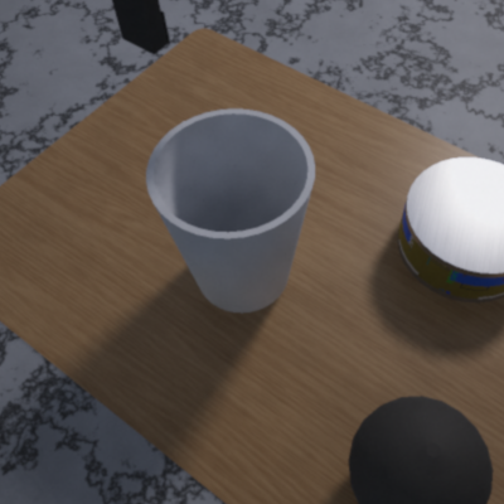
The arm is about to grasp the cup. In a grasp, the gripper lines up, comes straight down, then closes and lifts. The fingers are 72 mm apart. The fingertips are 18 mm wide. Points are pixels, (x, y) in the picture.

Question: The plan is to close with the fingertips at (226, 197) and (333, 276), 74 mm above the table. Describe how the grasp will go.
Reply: It's held firmly, and lifts cleanly.
